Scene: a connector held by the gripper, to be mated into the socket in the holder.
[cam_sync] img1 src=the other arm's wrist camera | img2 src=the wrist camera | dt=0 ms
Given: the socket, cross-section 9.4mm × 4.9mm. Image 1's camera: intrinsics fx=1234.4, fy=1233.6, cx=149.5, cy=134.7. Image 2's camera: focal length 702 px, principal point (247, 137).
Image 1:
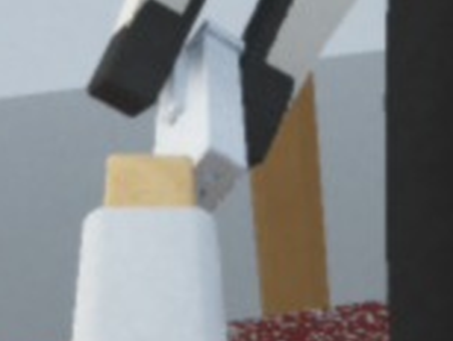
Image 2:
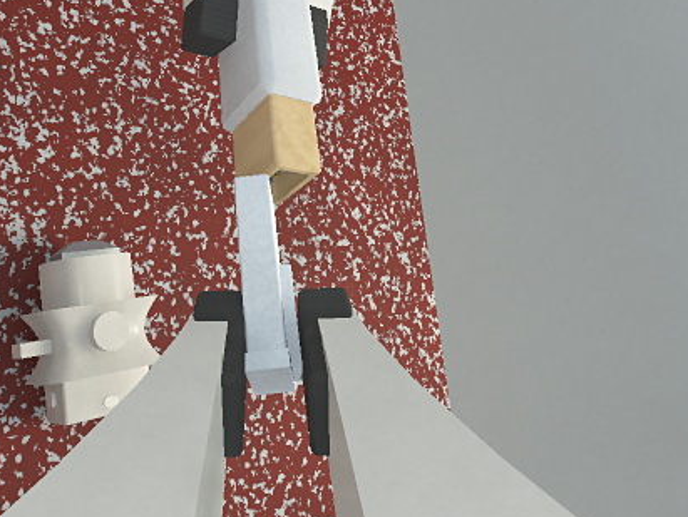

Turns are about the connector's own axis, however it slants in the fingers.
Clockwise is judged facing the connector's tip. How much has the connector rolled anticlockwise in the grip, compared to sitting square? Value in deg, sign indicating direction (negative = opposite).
-4.5
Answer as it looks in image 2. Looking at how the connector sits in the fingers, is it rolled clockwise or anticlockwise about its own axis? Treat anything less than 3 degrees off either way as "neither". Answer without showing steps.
Anticlockwise
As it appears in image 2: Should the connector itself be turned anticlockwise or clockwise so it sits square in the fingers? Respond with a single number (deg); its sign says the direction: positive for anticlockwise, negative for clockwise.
-4.5
